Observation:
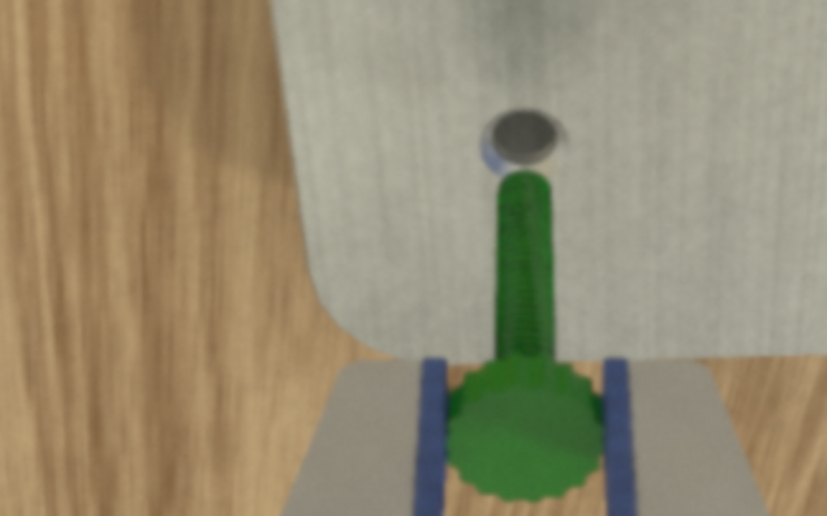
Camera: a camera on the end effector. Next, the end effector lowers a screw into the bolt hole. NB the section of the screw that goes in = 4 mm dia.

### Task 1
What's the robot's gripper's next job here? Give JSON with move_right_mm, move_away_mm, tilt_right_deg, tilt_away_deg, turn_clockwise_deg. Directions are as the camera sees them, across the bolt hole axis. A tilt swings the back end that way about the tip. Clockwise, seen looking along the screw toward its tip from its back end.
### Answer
{"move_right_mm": 0.0, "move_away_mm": 2.3, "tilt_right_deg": 0, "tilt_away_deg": 0, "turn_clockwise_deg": 0}
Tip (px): (524, 190)
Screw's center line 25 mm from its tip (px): (525, 437)
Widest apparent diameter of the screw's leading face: 56 px
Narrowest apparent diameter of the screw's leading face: 44 px
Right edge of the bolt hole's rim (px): (557, 145)
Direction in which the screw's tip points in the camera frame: [0.00, -0.62, 0.78]
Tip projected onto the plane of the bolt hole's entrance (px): (524, 119)
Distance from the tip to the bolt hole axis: 2.3 mm
